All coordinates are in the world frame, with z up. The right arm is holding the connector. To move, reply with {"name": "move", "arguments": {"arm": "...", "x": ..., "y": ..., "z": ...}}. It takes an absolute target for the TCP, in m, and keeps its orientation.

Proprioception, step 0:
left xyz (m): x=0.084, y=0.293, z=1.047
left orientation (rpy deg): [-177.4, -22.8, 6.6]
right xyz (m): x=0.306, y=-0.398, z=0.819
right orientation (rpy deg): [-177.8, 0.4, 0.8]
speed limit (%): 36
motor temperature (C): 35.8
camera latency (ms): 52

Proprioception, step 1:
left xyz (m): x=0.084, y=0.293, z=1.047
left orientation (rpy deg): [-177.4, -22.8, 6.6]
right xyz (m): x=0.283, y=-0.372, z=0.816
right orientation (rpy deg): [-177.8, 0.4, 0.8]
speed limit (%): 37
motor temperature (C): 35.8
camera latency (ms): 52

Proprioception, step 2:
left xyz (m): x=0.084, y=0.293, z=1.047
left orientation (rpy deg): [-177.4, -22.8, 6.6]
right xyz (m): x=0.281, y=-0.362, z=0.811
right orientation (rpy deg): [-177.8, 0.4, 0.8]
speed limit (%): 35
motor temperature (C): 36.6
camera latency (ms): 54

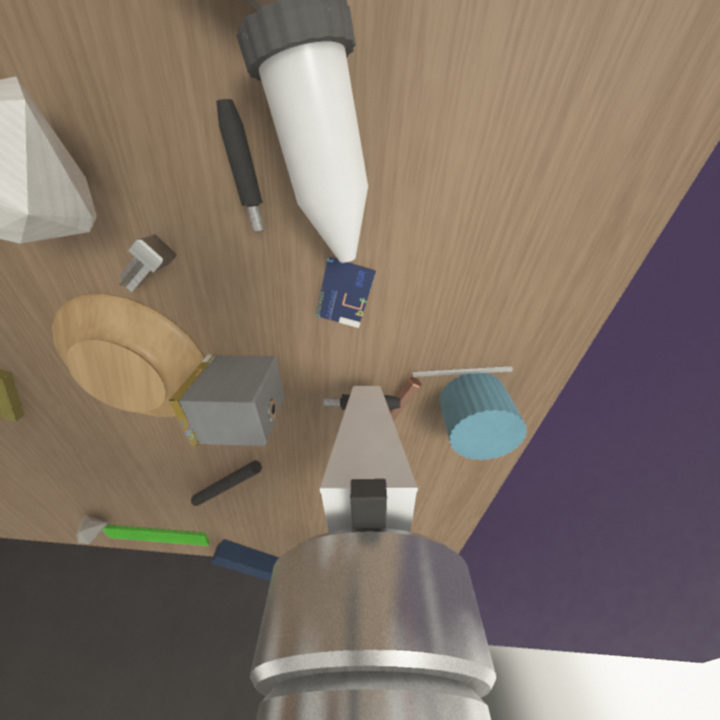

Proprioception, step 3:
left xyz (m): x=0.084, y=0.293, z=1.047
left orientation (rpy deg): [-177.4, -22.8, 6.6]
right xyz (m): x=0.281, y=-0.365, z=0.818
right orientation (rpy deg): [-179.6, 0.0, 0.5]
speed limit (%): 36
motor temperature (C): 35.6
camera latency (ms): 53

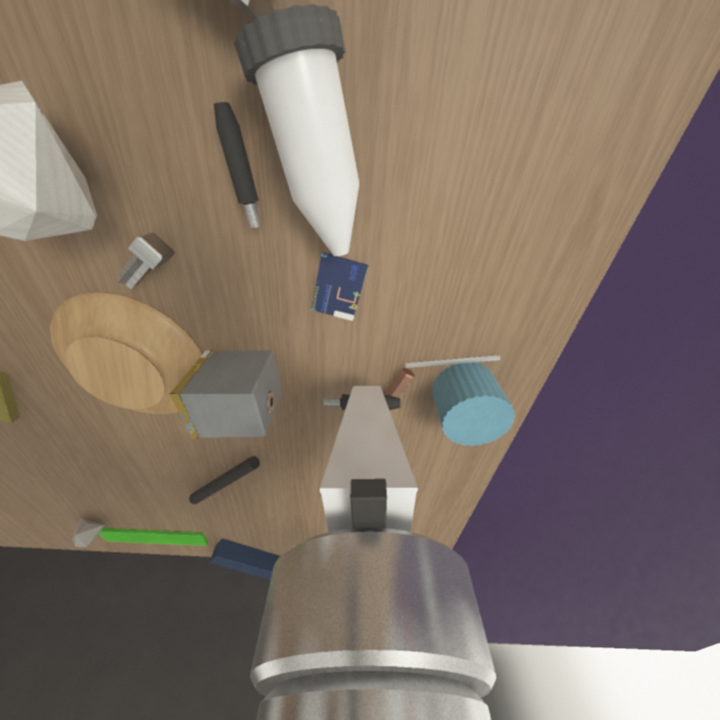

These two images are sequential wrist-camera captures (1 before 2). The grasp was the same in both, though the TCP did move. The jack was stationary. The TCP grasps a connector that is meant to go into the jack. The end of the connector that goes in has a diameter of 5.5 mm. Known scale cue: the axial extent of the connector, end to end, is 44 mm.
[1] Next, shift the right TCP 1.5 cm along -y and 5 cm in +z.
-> {"name": "move", "arguments": {"arm": "right", "x": 0.281, "y": -0.380, "z": 0.868}}
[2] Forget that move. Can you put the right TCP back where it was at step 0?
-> {"name": "move", "arguments": {"arm": "right", "x": 0.306, "y": -0.398, "z": 0.819}}
